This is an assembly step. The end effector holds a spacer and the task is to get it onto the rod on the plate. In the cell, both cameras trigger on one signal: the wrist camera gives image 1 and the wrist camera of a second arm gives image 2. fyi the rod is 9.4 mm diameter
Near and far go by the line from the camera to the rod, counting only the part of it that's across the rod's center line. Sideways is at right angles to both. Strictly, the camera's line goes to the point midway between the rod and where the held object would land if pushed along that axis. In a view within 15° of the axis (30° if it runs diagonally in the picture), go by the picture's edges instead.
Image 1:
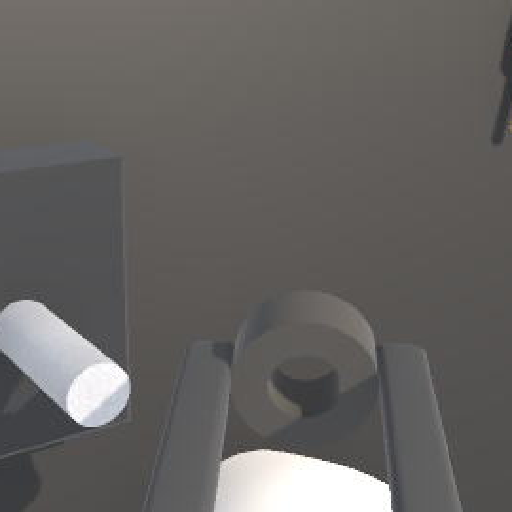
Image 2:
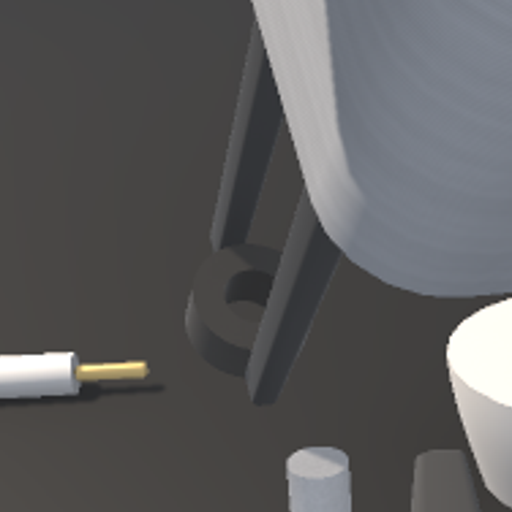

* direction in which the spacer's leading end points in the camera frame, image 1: [-0.01, -0.42, 0.91]
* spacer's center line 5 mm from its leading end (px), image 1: [305, 370]
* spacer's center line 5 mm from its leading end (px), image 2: [251, 309]
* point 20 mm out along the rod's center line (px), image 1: [169, 456]
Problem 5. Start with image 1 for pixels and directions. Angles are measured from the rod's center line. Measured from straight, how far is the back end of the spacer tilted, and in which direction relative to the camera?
23°, toward the camera
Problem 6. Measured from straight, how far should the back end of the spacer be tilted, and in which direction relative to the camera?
23°, away from the camera
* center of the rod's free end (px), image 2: [317, 462]
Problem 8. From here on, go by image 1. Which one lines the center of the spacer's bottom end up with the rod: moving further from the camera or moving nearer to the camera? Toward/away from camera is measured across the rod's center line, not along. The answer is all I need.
nearer
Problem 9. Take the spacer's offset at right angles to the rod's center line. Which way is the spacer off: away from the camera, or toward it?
away
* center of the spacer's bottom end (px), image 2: [245, 326]
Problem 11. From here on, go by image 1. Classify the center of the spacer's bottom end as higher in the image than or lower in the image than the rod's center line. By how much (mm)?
higher, 21.4 mm
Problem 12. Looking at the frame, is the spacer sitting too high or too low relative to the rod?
Too high
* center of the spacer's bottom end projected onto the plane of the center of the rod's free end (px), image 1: [257, 322]
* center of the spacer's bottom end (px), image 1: [305, 351]
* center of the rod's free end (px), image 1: [99, 395]
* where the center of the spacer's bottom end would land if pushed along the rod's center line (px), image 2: [252, 392]
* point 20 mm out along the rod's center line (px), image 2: [308, 342]
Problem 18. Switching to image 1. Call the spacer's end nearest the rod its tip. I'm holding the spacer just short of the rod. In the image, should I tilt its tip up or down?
Down
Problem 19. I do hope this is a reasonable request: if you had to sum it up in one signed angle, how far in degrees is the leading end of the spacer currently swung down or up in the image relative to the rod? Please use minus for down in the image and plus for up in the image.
+30°
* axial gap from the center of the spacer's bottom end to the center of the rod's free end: 12.4 mm
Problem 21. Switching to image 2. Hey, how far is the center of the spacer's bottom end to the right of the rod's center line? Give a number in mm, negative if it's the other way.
-9.3
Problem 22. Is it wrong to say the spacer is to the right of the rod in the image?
Yes
